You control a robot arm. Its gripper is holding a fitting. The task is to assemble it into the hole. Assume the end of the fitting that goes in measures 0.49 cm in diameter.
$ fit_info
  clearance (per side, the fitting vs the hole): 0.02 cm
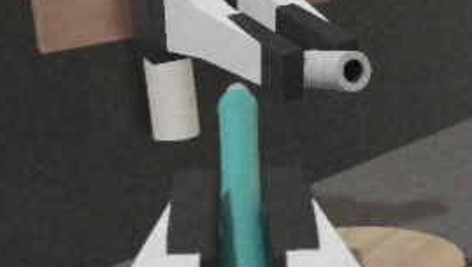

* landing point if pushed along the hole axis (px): (222, 92)
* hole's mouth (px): (353, 71)
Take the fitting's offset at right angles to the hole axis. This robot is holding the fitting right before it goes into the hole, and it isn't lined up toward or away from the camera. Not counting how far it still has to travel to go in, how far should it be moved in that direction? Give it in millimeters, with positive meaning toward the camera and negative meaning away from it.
-32.8 mm
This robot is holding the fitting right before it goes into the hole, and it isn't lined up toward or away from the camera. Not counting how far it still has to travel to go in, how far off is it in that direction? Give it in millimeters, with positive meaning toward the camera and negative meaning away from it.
+32.8 mm
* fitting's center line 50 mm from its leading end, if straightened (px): (352, 107)
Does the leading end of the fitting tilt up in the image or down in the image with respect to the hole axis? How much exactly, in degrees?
up, 20°
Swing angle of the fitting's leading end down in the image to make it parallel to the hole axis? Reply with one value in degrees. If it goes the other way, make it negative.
20
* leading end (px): (237, 93)
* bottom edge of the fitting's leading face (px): (236, 104)
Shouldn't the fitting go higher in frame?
Yes
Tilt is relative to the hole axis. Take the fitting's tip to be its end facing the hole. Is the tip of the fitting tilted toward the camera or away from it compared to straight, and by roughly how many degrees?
Away from the camera, 20°
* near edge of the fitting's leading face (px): (226, 91)
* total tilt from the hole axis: 28°
